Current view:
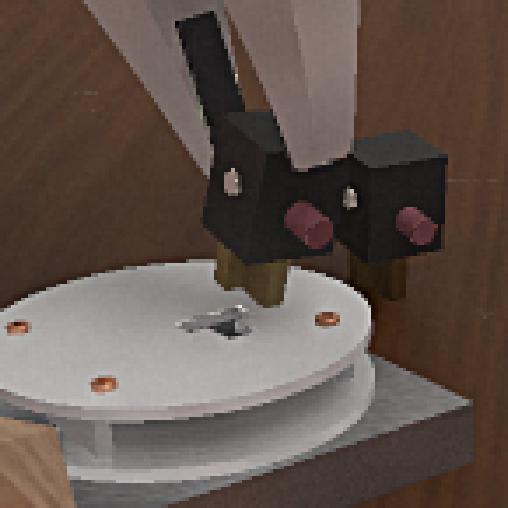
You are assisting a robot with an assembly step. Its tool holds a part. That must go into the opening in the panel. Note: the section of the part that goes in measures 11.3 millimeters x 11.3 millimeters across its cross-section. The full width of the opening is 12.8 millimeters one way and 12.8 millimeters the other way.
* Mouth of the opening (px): (224, 324)
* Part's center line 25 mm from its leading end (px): (281, 164)
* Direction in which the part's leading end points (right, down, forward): [-0.13, 0.81, 0.57]
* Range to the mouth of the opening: 28.2 cm
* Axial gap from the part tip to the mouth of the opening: 4.4 mm
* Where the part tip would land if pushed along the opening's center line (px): (257, 315)
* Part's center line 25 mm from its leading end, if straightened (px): (244, 154)
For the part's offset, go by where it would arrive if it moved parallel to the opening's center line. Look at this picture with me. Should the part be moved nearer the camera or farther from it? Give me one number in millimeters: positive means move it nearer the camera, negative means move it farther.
+3.2 mm
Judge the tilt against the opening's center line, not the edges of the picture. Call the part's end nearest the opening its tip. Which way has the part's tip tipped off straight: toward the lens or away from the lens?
Away from the lens, by 10°.
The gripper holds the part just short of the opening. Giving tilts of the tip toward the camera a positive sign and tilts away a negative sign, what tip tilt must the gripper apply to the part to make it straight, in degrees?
+10°
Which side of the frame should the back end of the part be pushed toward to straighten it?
Left
